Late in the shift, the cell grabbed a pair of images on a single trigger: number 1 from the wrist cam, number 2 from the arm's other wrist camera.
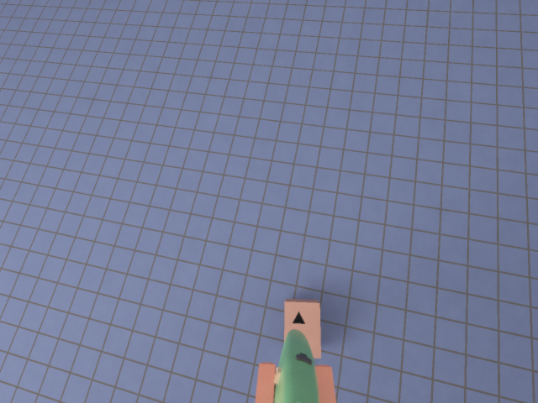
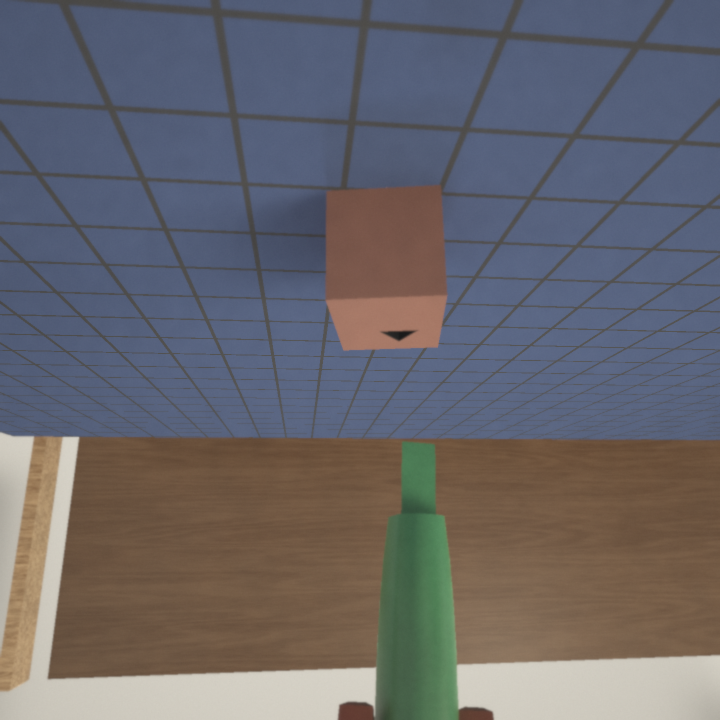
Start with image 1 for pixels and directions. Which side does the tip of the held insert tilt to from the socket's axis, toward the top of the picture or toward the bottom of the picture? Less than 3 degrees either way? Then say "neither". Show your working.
Tip at [293, 335]
50 mm back along its center line: [295, 371]
If it were straight, that would be at [290, 360]
The difference has a component of 10.3 px toward the bottom of the picture
At about 2.67 px/mm, that's 10.3 / 2.67 = 3.9 mm
Its back end leans asin(3.9 / 50) = 4° that way, so its tip points toward the top of the picture
=> up
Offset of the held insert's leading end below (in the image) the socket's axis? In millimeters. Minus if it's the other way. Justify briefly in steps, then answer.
Tip at [293, 335], socket at [298, 319]
Gap along the axis ≈ 27.9 mm
Pushed straight in, it lands at [294, 327]
Its miss has a component of 8.1 px toward the bottom of the picture
Scale that way ≈ 1.54 px/mm
Offset = 8.1 / 1.54 = 5.3 mm
=> 5.3
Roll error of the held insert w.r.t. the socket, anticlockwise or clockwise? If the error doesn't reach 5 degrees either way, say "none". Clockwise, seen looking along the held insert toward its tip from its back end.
clockwise
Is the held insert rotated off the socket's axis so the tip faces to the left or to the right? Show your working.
Tip at [293, 335]
50 mm back along its center line: [295, 371]
If it were straight, that would be at [290, 360]
The difference has a component of 4.6 px to the right
At about 2.38 px/mm, that's 4.6 / 2.38 = 1.9 mm
Its back end leans asin(1.9 / 50) = 2° that way, so its tip points to the left
=> left
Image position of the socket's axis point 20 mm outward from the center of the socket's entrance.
[298, 324]
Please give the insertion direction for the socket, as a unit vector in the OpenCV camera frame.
[0.12, 0.27, 0.96]
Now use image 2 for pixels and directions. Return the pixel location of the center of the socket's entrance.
[398, 334]
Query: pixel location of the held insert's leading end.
[415, 444]
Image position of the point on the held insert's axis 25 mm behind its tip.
[415, 563]
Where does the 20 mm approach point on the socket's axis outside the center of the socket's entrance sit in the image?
[401, 414]
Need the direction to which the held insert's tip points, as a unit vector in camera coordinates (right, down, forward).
[0.04, -0.94, 0.35]
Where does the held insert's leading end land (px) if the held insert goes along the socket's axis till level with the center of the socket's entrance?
[411, 326]
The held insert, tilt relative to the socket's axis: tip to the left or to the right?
right
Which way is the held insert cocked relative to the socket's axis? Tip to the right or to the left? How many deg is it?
right, 2 degrees
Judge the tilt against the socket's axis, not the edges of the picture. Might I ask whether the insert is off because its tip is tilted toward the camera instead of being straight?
No
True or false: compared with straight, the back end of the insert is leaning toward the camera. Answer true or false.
true
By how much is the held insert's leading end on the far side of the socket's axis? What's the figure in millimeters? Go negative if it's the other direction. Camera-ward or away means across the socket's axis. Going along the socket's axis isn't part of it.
-5.3
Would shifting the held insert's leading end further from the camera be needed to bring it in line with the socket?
yes
